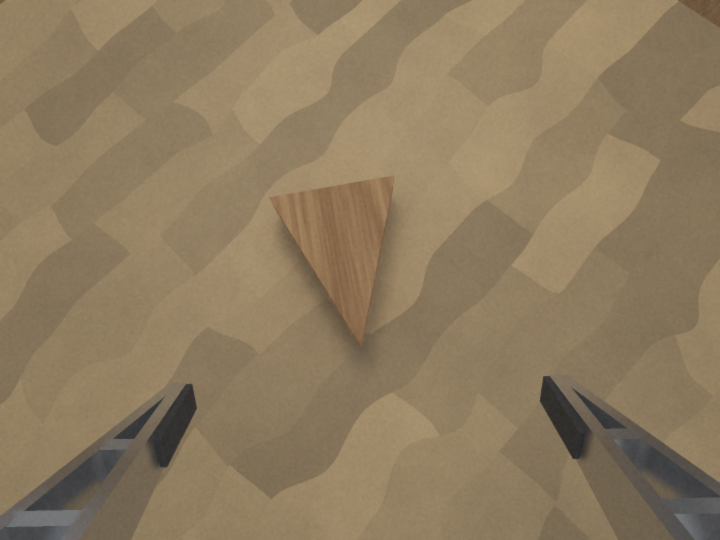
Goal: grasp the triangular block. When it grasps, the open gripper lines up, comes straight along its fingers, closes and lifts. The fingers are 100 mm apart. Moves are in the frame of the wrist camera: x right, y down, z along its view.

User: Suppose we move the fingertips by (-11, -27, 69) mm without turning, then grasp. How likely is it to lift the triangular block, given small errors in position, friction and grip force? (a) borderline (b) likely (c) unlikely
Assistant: c

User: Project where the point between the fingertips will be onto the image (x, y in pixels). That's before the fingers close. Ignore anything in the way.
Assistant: (339, 288)

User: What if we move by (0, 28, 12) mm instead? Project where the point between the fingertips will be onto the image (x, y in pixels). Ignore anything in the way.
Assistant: (366, 471)

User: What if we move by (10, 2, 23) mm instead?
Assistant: (396, 378)

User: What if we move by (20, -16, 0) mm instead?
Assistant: (437, 336)
